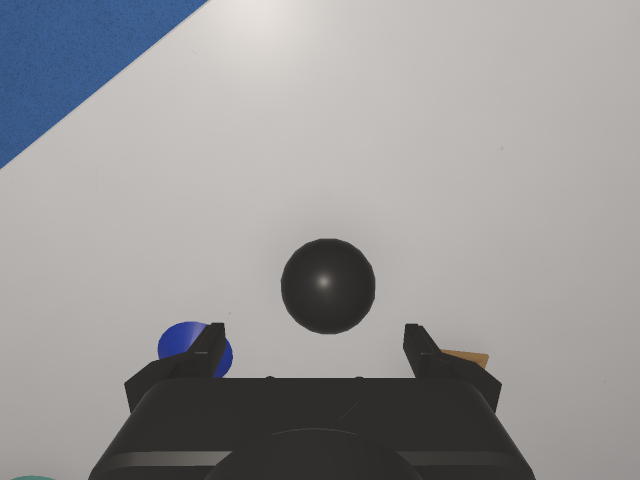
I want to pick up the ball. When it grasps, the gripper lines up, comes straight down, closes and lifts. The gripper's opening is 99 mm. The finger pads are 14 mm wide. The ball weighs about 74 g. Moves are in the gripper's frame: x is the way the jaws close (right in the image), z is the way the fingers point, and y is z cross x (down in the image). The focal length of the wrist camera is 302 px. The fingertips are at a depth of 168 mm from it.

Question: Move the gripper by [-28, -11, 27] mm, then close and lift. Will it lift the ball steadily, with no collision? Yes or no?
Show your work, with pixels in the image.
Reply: Open fingertips: [192, 293] and [349, 294]
Their height above the table: 40 mm
Way in: a finger hits the ball at [354, 309].
Answer: No

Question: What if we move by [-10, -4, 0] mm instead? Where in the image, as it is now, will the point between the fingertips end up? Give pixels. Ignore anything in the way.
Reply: [297, 329]

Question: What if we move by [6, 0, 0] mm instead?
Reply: [325, 335]

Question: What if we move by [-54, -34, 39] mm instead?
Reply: [232, 253]
